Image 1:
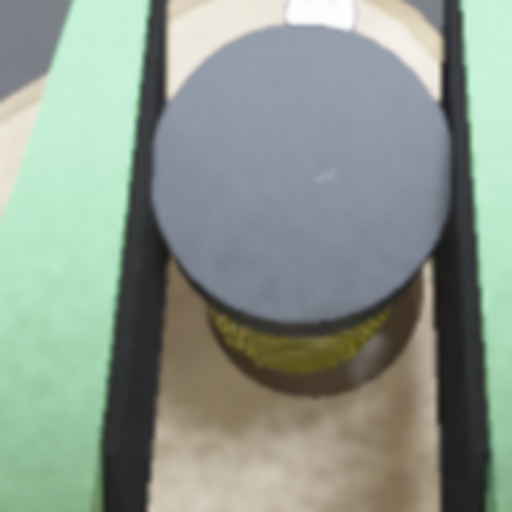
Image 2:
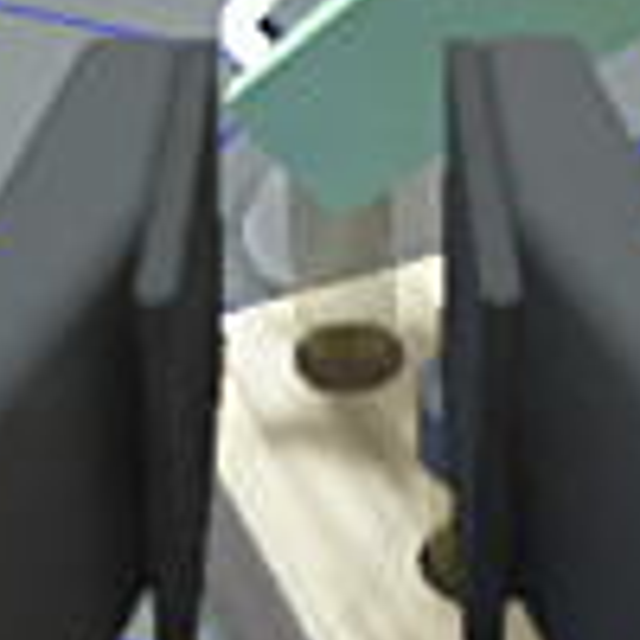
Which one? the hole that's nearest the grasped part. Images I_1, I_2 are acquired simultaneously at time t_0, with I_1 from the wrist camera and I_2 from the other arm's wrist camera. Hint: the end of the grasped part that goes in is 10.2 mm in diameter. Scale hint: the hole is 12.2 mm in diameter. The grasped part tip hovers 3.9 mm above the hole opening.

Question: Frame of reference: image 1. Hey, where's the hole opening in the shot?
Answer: (314, 284)
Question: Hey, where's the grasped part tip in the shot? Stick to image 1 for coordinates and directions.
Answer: (300, 276)
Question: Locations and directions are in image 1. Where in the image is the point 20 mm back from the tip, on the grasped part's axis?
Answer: (301, 228)
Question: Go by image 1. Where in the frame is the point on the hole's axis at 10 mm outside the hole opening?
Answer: (314, 263)
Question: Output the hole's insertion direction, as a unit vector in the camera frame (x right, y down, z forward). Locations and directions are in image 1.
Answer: [-0.08, 0.28, 0.96]
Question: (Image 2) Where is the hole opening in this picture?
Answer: (347, 357)
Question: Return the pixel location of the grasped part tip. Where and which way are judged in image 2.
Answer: (345, 333)
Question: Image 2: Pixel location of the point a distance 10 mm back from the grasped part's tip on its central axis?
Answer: (342, 255)
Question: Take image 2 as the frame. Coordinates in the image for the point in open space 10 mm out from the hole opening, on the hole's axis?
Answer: (345, 282)
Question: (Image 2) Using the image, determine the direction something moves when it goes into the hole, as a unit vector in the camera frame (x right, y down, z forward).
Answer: [0.03, 0.80, 0.60]
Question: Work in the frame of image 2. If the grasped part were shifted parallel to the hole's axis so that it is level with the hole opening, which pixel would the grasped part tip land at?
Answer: (346, 362)
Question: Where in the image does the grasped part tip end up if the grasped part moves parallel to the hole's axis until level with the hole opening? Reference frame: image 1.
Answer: (300, 285)
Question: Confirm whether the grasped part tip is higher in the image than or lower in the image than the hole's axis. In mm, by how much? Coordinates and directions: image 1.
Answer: 0 mm
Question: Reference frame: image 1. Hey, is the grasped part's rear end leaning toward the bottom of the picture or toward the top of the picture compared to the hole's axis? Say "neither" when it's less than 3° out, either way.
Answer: neither
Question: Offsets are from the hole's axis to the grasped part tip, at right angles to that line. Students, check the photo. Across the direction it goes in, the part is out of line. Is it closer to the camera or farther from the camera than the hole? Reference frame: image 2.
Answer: Closer
